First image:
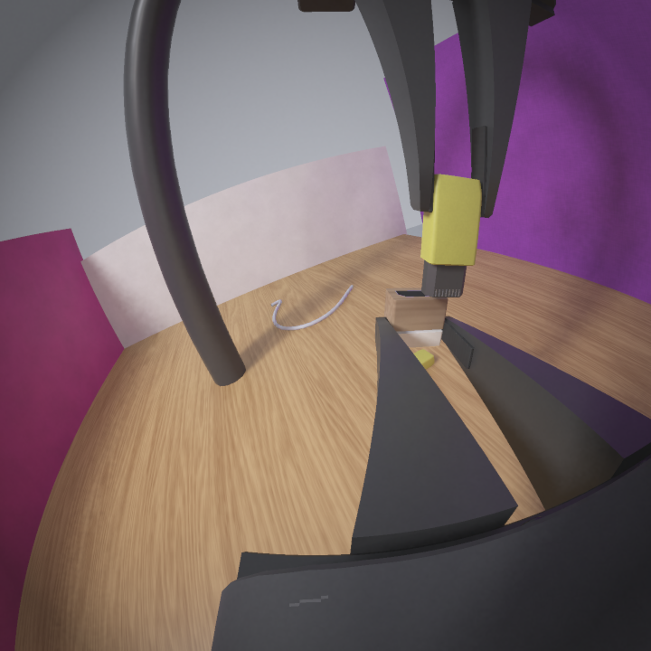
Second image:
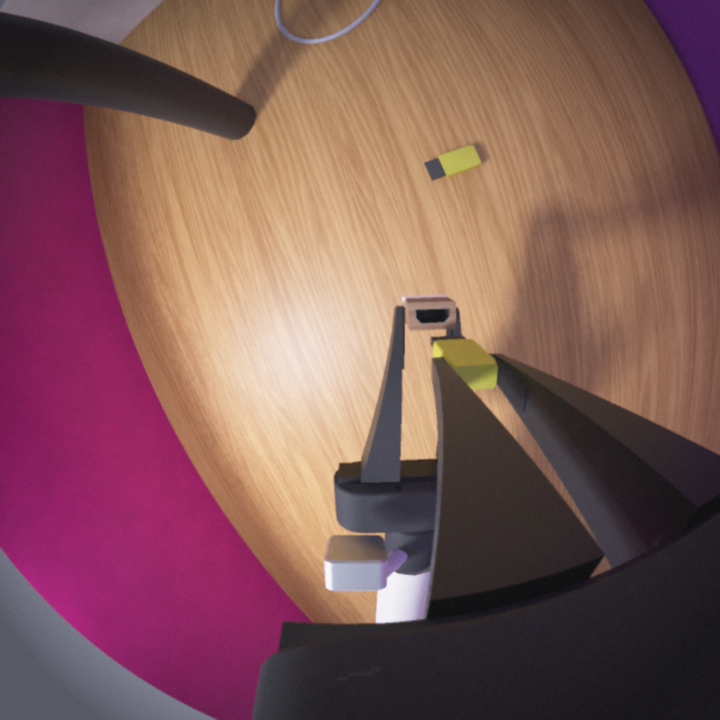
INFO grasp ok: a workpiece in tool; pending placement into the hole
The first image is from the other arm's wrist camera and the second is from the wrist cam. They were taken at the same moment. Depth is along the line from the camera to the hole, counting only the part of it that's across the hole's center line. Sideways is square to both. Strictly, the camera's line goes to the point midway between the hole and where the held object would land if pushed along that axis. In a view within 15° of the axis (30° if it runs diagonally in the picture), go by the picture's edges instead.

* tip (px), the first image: [443, 294]
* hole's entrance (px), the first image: [416, 293]
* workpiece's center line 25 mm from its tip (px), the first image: [449, 240]
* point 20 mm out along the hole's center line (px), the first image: [420, 254]
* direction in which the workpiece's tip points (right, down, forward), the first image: [0.02, 0.89, 0.45]
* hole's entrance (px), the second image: [432, 316]
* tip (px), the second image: [446, 342]
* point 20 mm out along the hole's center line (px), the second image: [440, 324]
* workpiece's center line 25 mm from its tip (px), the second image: [458, 356]
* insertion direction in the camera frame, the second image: [0.00, -0.34, 0.94]
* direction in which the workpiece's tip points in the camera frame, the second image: [0.00, -0.34, 0.94]
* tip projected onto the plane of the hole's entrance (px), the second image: [444, 339]
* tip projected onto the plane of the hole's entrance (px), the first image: [441, 304]
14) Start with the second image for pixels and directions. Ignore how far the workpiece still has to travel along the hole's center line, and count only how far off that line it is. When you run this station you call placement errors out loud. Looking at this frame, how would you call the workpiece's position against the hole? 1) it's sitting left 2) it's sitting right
2
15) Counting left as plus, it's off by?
-8.2 mm
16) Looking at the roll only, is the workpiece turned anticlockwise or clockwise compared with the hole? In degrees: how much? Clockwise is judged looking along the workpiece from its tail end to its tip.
0 degrees
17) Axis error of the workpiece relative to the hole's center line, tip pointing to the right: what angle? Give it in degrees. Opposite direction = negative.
0
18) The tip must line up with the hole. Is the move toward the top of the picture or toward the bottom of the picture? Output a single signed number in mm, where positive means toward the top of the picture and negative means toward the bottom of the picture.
14.4
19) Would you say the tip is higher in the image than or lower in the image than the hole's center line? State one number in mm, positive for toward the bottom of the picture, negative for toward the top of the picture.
14.4
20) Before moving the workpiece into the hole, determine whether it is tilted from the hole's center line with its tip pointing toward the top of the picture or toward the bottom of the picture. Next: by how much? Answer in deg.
0 degrees
